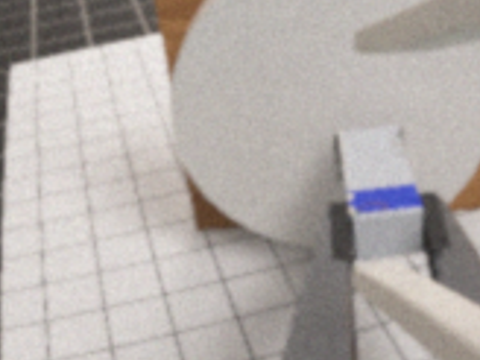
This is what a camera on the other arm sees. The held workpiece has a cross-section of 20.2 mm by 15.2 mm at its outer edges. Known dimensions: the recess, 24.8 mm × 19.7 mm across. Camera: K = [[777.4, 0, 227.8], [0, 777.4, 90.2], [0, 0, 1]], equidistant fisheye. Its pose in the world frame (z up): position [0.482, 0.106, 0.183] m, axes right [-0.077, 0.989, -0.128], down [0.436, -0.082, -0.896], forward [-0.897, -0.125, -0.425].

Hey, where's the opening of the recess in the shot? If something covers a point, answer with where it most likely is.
(368, 155)

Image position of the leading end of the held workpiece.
(369, 148)

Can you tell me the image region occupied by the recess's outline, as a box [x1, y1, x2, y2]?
[333, 129, 403, 181]

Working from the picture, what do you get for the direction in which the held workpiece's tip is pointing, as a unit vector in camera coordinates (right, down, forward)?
[0.08, -0.33, 0.94]

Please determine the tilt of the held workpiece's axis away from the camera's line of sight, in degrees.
24.3°

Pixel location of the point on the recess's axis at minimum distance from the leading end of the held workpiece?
(369, 162)

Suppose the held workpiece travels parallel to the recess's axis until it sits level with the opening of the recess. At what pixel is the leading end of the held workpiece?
(368, 141)

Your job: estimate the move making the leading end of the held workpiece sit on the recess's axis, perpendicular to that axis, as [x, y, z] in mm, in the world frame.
[0.0, 0.0, -5.9]

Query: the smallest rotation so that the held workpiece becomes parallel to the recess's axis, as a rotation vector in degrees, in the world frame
[0, 6, -1]

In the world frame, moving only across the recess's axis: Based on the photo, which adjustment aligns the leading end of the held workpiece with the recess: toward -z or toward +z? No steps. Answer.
-z

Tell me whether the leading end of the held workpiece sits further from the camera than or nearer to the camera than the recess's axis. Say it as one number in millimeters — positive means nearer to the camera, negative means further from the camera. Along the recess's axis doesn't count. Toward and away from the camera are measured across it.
5.9

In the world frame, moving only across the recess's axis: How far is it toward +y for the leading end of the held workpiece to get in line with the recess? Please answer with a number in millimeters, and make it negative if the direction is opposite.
0.0

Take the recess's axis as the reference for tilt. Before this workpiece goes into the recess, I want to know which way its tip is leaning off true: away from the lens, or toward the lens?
Away from the lens

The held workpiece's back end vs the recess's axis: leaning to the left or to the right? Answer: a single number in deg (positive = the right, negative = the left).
1.5
